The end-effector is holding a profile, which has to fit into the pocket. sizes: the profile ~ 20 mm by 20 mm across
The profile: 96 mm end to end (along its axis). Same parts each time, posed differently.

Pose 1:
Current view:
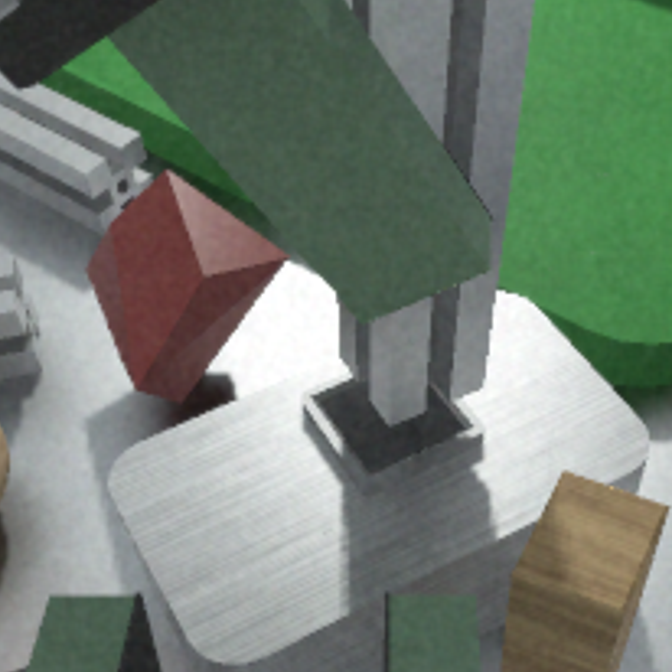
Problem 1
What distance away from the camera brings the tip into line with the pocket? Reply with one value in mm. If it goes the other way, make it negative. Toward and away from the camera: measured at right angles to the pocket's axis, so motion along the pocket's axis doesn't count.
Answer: -2

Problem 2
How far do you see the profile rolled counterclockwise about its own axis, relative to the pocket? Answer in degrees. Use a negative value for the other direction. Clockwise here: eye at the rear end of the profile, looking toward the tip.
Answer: -1

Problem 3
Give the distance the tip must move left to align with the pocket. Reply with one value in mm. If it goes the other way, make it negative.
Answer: 4

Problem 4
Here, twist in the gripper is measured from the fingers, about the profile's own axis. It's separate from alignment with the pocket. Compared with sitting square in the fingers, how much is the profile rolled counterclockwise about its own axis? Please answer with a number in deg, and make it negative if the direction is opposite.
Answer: 32

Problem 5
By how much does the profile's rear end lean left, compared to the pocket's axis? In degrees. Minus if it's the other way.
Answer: -3
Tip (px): [410, 372]
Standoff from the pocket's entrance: 8 mm

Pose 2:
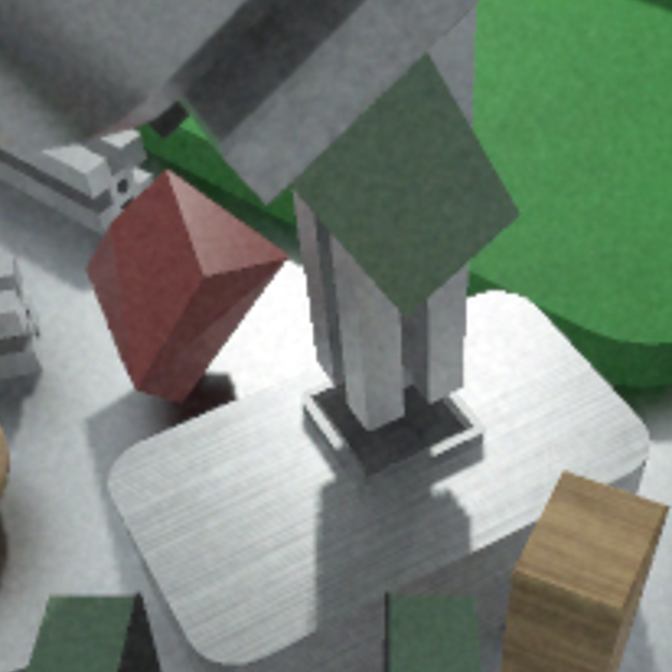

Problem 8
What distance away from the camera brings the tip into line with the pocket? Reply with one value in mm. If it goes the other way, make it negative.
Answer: 0

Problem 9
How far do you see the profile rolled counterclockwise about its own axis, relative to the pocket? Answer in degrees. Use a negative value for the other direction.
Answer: 0

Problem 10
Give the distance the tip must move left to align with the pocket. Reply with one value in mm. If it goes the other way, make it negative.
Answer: 0

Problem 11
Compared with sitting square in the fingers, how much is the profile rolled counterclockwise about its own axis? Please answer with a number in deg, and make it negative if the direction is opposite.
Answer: 0

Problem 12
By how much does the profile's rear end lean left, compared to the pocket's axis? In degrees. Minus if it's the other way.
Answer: 0
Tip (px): [389, 374]
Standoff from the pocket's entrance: 10 mm

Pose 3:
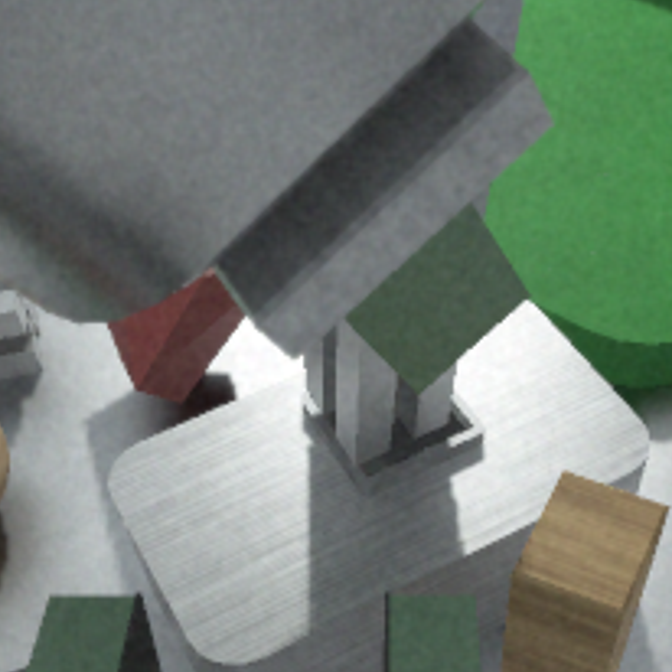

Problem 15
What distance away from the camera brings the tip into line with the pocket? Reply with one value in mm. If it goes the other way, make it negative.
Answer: 0

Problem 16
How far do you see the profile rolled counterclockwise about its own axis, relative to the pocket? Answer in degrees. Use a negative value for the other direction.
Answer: 0

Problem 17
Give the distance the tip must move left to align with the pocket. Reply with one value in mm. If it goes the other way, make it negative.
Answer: -3

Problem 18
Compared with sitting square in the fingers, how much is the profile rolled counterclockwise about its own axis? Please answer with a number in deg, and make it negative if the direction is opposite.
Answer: 0

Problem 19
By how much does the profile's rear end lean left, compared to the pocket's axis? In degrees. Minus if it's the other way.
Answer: -5
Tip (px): [375, 405]
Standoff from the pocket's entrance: 2 mm

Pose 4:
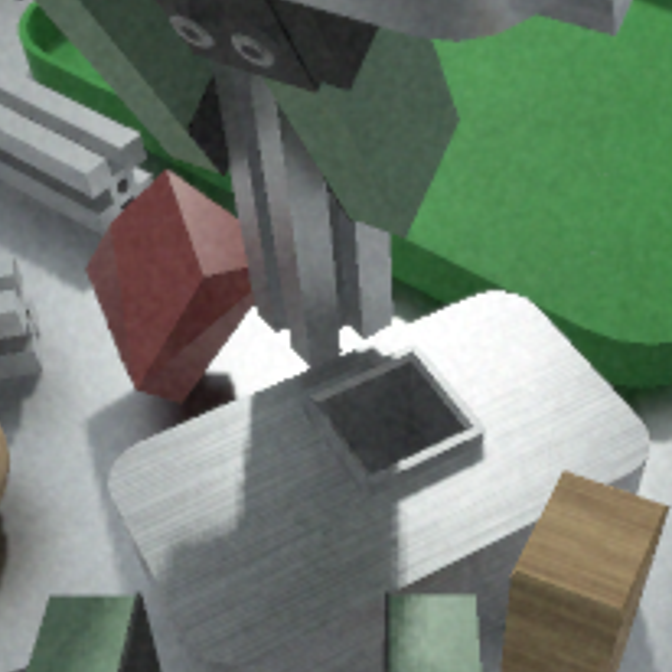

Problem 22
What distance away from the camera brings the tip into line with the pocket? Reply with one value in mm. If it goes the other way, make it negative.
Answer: -25

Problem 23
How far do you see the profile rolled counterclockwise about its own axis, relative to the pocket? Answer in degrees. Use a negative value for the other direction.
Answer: 7

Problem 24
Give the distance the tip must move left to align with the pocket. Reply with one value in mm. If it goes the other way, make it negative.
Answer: -12

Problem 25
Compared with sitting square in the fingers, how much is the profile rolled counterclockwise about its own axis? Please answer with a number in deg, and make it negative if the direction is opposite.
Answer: -24

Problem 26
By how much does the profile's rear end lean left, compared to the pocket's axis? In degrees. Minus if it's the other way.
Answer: 0
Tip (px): [324, 319]
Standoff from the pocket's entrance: 2 mm
